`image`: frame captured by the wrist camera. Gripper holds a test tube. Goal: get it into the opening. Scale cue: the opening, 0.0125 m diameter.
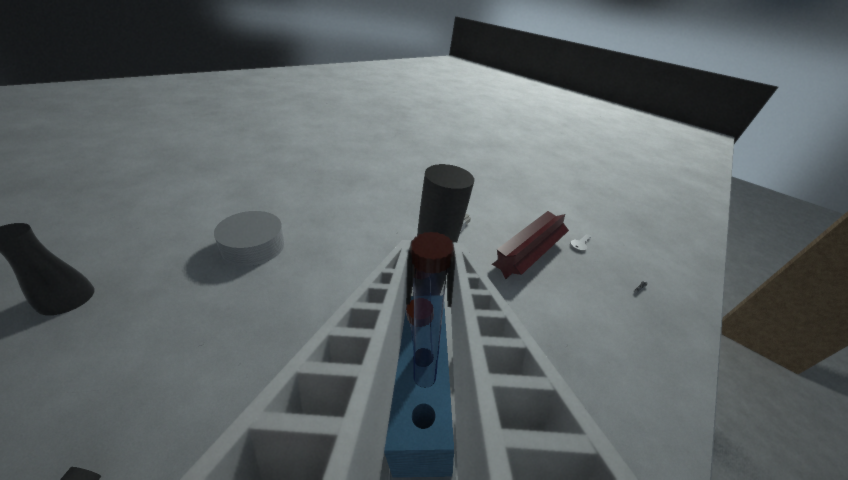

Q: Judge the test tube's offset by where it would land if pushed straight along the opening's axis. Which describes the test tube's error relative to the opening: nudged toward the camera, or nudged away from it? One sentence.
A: It's nudged away from the camera.

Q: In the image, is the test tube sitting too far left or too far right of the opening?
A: Right

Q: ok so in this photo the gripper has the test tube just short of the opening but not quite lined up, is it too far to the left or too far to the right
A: too far to the right

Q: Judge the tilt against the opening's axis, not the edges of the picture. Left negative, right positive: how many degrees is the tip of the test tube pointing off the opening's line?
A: -4°

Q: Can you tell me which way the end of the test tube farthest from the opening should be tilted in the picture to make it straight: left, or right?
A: Left

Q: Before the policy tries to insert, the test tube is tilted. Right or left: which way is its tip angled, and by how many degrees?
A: Left, 4 degrees
